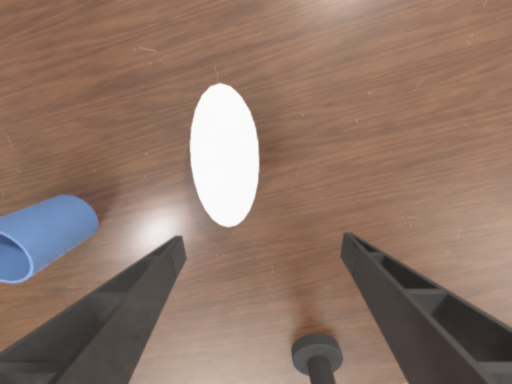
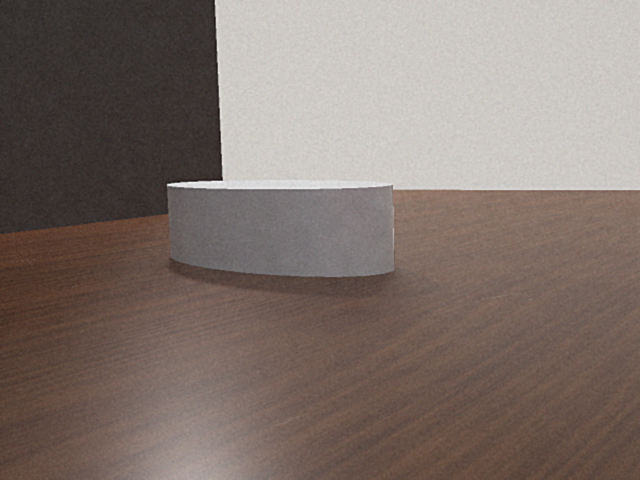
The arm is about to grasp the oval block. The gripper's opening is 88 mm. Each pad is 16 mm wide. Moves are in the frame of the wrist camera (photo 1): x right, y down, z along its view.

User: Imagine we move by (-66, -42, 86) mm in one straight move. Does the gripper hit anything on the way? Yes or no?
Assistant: No
